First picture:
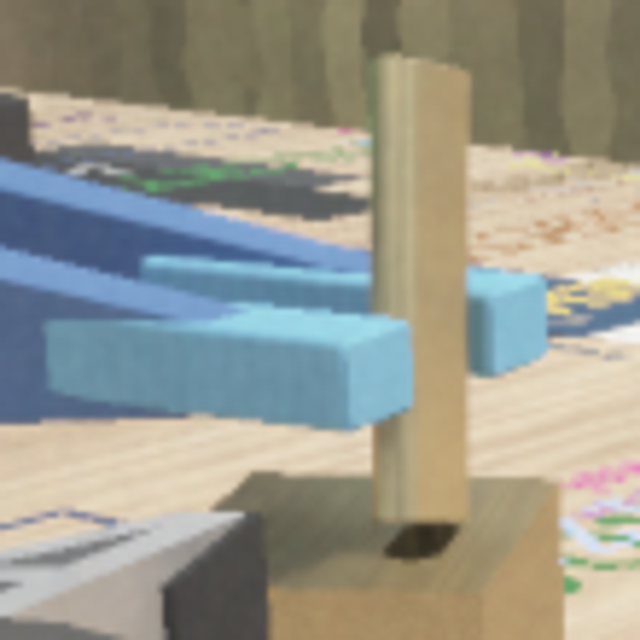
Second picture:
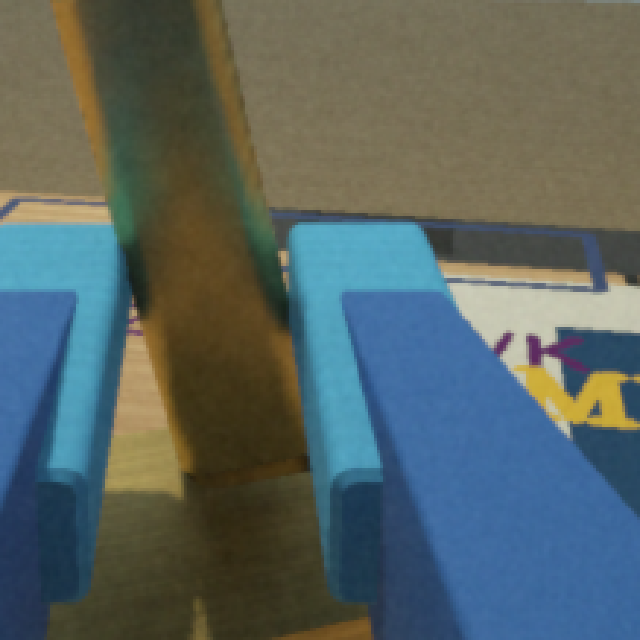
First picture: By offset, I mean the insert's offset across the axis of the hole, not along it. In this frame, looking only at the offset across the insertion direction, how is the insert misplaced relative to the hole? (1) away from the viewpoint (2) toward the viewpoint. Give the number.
1
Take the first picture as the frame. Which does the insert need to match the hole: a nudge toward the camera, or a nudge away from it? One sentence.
It needs a nudge toward the camera.
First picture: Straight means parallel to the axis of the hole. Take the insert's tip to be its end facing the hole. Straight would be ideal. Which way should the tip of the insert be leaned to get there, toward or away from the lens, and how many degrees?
Away from the lens, 14°
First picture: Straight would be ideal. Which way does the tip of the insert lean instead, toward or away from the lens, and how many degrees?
Toward the lens, 14°
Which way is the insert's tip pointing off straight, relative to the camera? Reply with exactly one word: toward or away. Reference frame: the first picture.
toward
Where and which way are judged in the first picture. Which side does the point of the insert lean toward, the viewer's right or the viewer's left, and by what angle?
The viewer's left, 2°
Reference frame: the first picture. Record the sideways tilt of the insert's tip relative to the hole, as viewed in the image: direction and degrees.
Left, 2°
